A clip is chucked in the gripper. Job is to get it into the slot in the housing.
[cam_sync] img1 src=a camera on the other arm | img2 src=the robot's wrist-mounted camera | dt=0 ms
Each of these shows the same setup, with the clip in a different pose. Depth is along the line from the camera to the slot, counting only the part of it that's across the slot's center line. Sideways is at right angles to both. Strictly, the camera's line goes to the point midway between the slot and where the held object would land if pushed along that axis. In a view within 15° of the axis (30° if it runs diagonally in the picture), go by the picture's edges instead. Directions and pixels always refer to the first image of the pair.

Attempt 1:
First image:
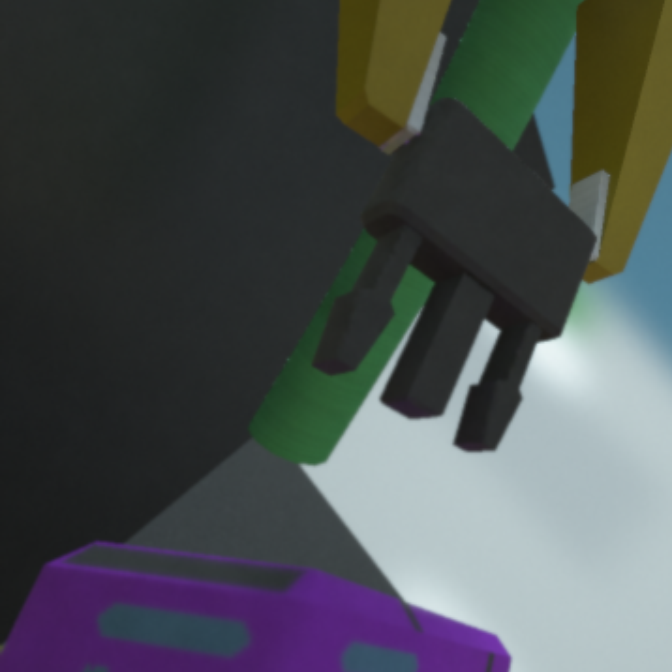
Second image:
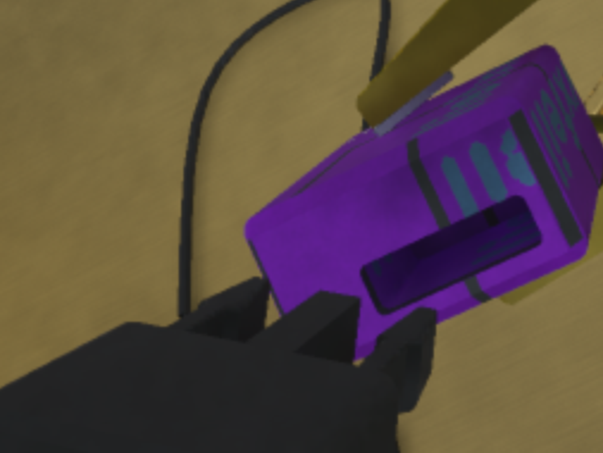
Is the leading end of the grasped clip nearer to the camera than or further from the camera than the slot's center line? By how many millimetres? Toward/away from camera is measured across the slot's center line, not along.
2 mm further
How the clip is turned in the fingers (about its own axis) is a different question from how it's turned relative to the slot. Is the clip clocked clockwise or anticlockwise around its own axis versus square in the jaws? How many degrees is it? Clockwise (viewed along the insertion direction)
1° clockwise
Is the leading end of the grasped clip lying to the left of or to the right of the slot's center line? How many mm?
7 mm right
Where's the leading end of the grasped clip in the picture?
x=408, y=410
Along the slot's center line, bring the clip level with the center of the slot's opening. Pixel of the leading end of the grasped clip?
x=353, y=601

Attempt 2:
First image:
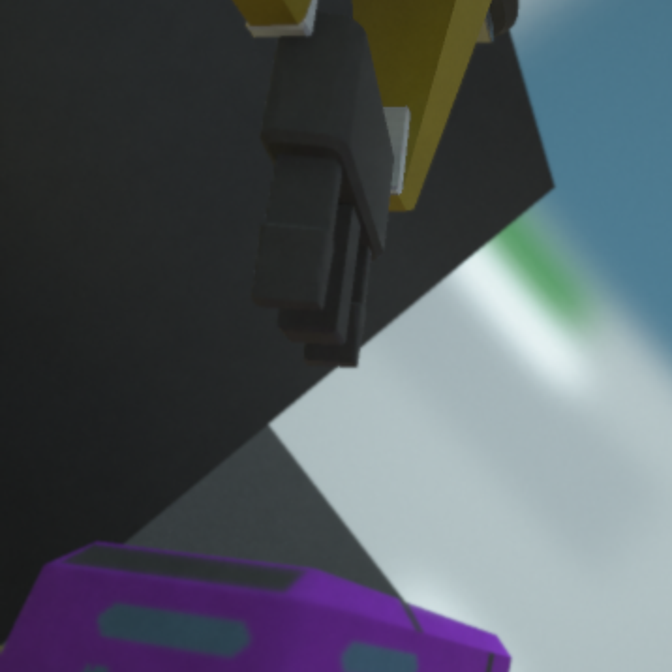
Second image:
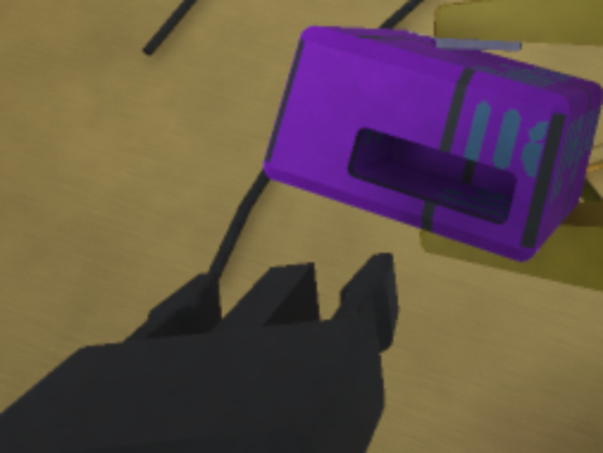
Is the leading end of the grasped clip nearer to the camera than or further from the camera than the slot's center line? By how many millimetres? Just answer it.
9 mm further
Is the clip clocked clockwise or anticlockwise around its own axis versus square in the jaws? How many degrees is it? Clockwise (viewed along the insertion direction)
11° anticlockwise
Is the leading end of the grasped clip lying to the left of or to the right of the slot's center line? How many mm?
6 mm left
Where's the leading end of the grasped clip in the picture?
x=311, y=337
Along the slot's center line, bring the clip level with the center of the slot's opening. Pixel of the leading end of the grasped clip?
x=218, y=580

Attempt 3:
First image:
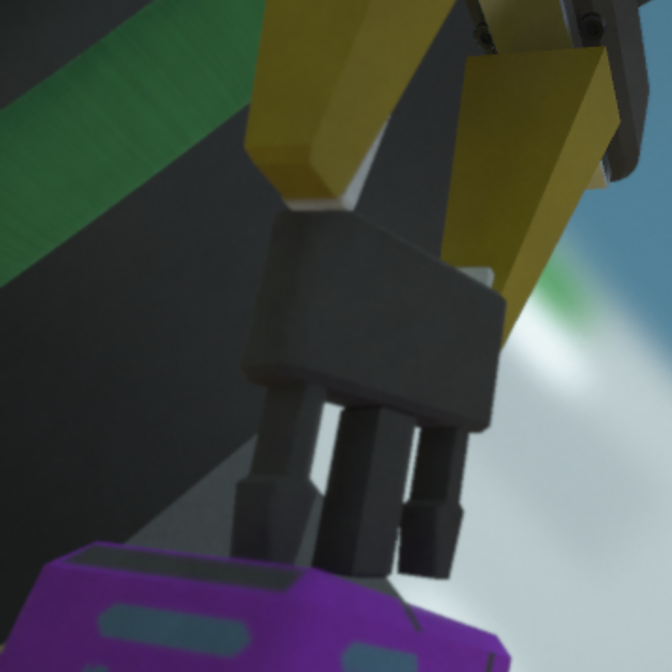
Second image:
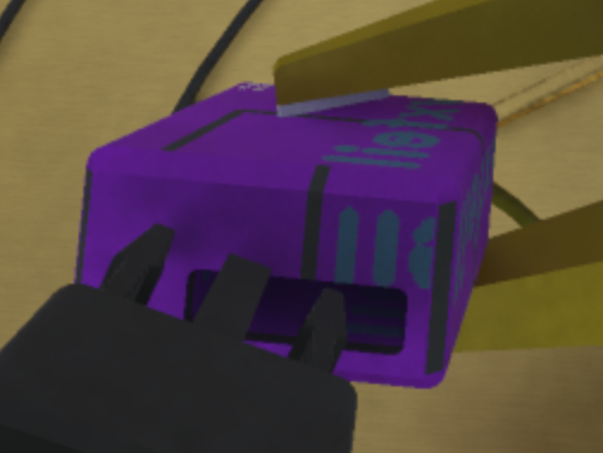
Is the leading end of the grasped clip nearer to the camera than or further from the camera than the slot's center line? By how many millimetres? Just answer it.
3 mm further
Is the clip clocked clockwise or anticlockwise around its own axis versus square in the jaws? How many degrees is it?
20° clockwise
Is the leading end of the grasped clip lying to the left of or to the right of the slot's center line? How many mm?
6 mm right
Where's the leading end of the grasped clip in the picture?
x=350, y=575
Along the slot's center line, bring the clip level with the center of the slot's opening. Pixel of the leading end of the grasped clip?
x=343, y=600

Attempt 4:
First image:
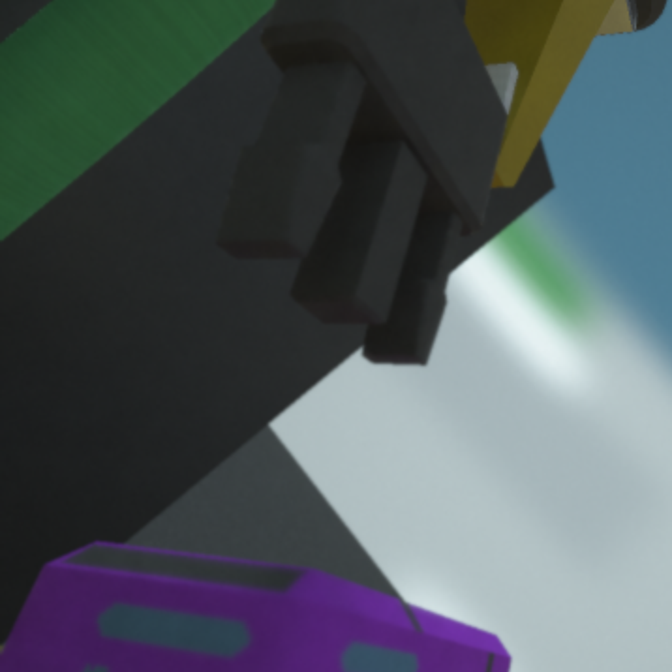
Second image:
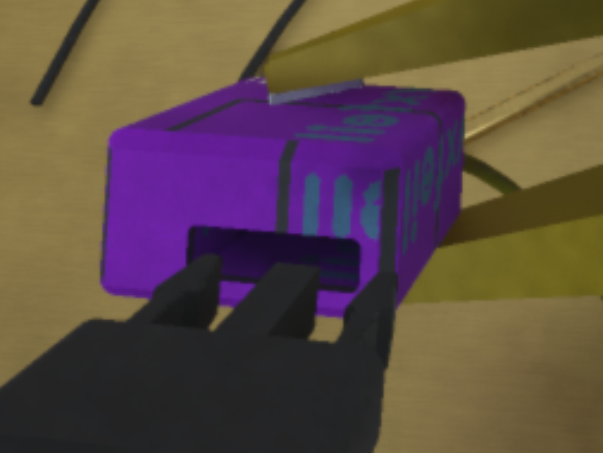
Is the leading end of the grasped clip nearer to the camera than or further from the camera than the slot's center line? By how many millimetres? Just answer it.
15 mm nearer
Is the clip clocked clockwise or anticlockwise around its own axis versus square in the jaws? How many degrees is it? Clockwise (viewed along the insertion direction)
0°
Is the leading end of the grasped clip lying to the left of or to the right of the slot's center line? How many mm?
4 mm left
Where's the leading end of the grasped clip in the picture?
x=337, y=313
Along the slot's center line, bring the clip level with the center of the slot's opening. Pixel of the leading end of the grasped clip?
x=244, y=563
